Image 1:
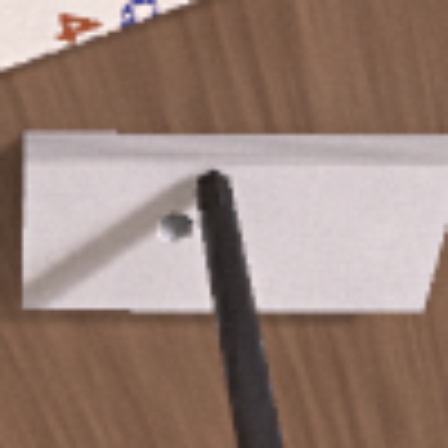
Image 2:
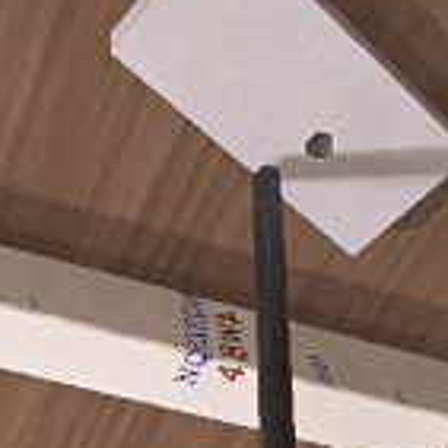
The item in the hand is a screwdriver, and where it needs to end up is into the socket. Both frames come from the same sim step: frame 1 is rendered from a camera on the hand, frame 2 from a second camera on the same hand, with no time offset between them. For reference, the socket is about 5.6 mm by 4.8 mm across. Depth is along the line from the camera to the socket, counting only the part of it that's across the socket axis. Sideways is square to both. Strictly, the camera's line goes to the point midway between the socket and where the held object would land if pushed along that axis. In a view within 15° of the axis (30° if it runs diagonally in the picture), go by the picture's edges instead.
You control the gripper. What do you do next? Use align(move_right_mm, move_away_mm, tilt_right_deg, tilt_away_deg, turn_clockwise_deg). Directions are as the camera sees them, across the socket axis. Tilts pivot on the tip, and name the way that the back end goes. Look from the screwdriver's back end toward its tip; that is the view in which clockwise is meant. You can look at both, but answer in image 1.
align(-6.0, 8.2, -1, 7, 0)
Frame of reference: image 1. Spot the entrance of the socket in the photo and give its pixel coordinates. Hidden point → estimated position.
(174, 227)
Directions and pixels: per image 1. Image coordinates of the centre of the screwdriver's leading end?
(212, 184)
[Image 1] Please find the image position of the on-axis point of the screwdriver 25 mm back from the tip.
(229, 279)
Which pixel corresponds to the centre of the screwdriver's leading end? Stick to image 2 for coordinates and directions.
(266, 175)
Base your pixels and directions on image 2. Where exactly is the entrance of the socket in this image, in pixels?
(320, 146)
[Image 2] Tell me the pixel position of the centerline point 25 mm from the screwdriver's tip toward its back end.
(270, 267)
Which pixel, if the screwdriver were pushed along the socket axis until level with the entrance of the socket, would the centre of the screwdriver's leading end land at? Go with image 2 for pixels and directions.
(265, 169)
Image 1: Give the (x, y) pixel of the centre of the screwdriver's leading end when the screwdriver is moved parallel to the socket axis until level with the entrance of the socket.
(211, 175)
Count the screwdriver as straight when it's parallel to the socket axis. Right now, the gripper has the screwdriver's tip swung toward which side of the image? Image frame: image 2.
Right
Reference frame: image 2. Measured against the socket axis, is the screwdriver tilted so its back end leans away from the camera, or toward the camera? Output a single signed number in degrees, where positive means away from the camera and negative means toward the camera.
3
